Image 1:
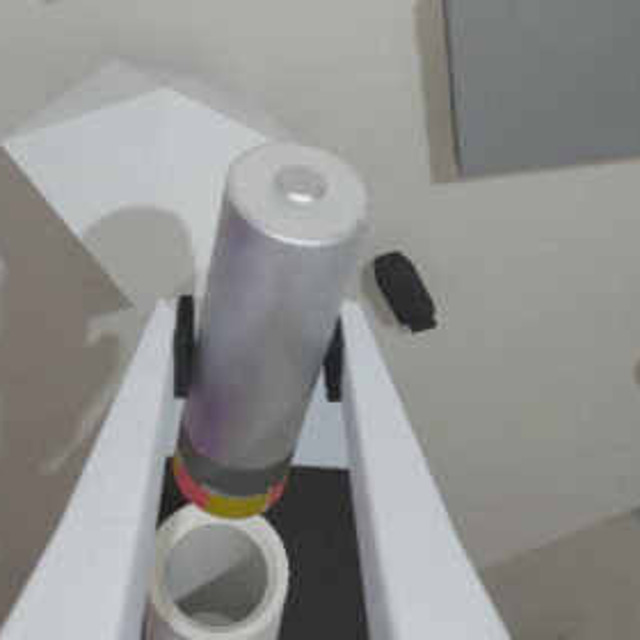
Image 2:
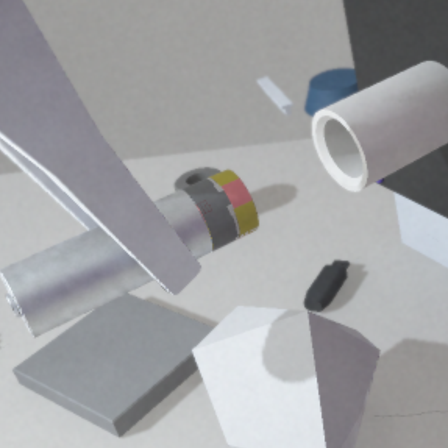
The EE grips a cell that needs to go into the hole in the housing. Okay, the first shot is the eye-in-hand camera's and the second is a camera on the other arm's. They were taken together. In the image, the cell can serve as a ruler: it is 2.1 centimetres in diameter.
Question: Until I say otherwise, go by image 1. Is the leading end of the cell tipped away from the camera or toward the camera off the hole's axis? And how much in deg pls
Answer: toward, 1 degree
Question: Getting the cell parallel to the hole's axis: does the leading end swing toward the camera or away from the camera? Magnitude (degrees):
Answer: away, 1 degree
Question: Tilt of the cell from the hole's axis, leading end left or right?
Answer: left
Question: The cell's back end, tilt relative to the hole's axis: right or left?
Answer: right
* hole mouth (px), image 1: (217, 567)
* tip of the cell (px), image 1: (229, 466)
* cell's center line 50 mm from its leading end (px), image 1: (275, 283)
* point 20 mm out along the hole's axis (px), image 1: (222, 517)
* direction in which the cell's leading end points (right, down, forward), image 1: [-0.14, 0.79, 0.59]
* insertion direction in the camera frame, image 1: [-0.06, 0.80, 0.60]
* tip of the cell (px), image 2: (242, 199)
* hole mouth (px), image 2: (338, 151)
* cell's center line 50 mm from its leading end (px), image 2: (86, 271)
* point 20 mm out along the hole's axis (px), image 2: (289, 176)
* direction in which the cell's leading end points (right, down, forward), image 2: [0.79, -0.41, 0.45]
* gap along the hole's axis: 37.9 mm
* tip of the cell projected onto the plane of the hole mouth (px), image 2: (338, 151)
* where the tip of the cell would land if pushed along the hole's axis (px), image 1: (218, 567)
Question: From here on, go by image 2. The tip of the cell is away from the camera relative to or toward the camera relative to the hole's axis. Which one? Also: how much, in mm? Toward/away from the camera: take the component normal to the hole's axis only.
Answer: away, 0.2 mm
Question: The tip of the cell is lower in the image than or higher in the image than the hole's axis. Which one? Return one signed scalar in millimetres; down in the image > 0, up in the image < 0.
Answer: -0.1
